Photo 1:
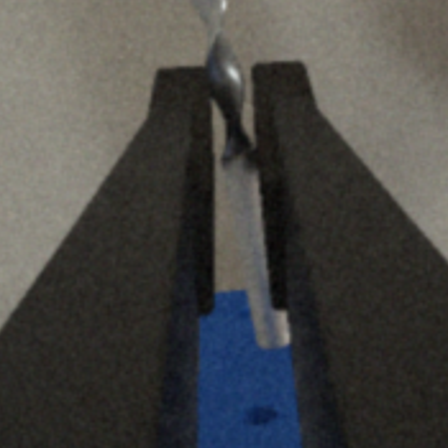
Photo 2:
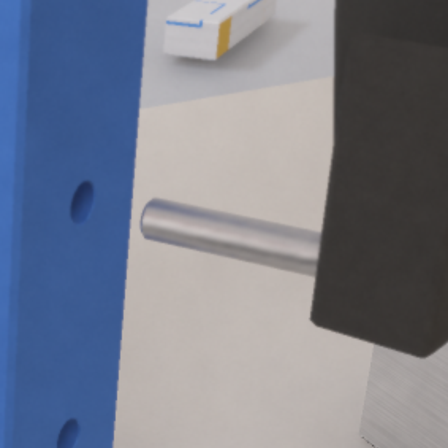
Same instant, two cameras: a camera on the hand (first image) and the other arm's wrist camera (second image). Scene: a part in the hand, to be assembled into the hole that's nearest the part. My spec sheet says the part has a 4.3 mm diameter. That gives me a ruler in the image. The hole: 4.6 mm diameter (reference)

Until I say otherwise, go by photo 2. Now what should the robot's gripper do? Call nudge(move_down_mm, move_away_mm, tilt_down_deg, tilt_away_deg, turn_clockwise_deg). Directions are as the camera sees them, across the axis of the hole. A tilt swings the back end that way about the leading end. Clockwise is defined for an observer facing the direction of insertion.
nudge(0.2, 3.2, 2, -5, 0)
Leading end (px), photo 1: (276, 342)
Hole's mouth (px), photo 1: (258, 414)
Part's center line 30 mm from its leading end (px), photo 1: (228, 98)
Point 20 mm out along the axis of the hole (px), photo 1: (243, 256)
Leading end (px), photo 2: (147, 217)
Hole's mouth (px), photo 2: (83, 203)
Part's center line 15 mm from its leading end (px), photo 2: (288, 248)
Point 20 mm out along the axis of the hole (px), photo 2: (252, 246)
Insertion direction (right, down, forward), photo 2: [-0.79, -0.30, 0.54]
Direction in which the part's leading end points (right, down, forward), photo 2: [-0.84, -0.26, 0.47]
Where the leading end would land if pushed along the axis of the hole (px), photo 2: (68, 197)
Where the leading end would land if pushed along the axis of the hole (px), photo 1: (283, 417)
